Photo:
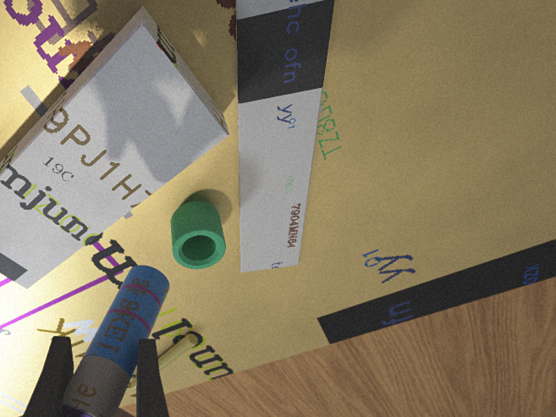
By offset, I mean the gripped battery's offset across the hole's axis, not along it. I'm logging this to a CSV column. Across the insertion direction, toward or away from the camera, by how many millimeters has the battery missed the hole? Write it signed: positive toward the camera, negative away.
26.0
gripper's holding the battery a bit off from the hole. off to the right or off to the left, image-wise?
to the left
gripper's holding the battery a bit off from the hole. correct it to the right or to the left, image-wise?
to the right
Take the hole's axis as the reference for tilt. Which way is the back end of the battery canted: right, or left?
It's canted left.
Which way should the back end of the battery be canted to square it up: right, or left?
It should be canted right.
